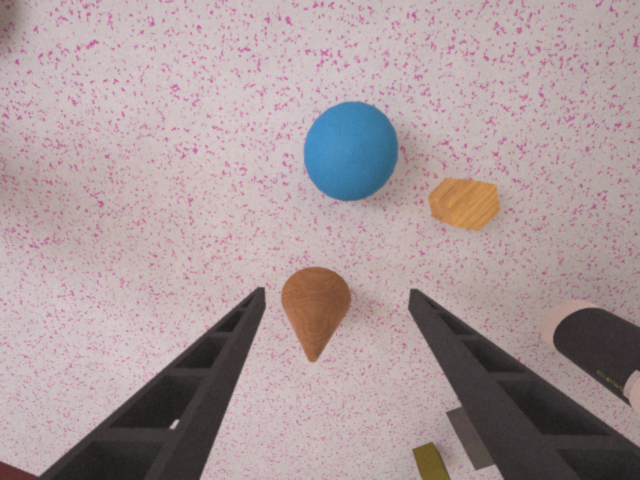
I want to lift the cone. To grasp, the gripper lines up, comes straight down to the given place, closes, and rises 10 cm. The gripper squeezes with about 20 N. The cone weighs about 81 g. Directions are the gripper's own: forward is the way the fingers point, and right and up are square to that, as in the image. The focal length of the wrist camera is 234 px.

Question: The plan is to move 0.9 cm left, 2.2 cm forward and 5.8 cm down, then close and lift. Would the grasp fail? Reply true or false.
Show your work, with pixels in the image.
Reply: Open fingertips: (264, 345) and (380, 346)
Their height above the table: 6.0 cm
Way in: clear.
The fingers overlap it by 2.3 cm from their tips.
Width at the pads: 2.5 cm
Once gripped, the pads press on it about 25° from head-on.
Weight: about 81 g
Center of mass: (315, 311), 0.6 cm horizontally from the middle of where it's gripped
The pads can hold that.
Answer: false
